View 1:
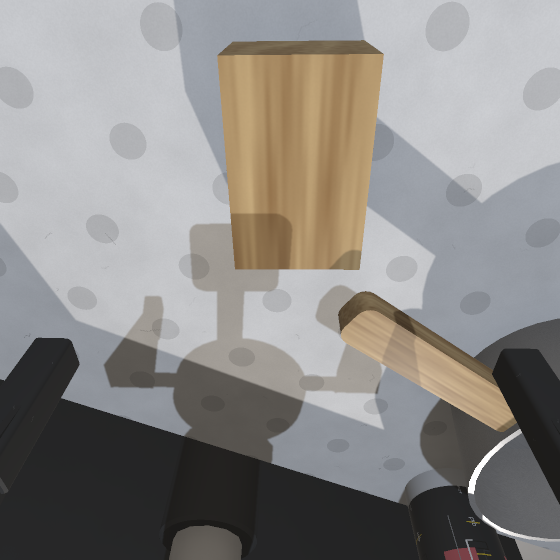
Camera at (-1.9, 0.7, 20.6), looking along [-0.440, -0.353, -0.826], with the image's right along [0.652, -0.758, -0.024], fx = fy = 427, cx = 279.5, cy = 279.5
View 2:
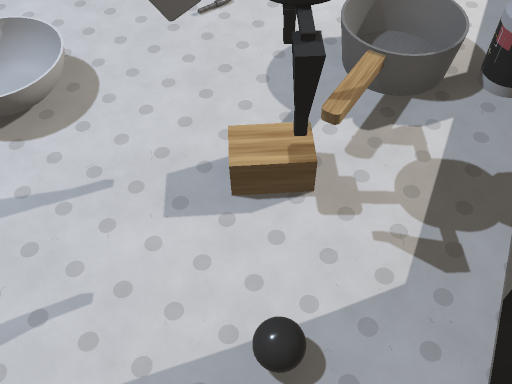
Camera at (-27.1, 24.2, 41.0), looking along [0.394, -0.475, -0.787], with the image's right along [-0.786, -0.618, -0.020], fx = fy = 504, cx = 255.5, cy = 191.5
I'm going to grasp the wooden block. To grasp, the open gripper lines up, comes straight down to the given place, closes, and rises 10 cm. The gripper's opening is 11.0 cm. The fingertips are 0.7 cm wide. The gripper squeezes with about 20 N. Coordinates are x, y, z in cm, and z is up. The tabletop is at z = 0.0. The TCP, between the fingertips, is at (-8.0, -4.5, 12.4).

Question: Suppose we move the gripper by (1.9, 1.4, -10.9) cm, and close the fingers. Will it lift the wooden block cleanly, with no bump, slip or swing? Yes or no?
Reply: Yes
